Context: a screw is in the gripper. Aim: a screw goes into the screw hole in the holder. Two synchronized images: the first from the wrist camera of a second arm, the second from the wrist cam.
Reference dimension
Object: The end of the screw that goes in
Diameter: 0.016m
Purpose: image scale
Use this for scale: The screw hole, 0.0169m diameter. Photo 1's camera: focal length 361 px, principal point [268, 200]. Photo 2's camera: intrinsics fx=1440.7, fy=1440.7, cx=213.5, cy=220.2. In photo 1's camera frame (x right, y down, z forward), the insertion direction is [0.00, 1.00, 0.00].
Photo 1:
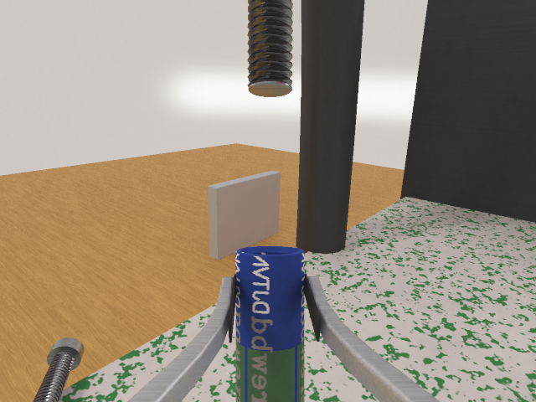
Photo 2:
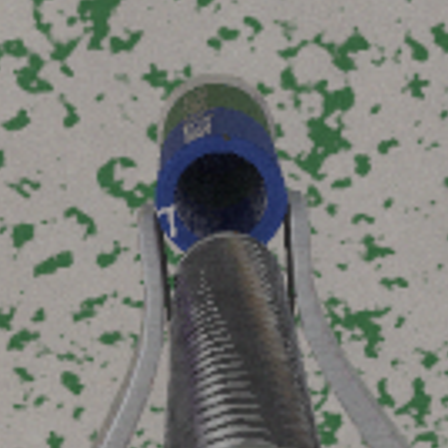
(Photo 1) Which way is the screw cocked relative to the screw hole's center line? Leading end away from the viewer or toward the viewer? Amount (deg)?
0°
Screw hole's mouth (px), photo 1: [269, 250]
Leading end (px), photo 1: [270, 91]
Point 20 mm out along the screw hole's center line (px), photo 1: [269, 192]
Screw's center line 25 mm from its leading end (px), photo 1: [270, 19]
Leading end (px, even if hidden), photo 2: [228, 283]
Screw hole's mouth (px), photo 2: [221, 199]
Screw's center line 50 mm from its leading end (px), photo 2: [239, 411]
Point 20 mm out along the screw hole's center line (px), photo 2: [223, 226]
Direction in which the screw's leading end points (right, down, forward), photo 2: [-0.01, -0.23, 0.97]
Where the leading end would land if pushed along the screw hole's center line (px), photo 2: [221, 197]
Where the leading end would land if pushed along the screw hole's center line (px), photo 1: [270, 250]
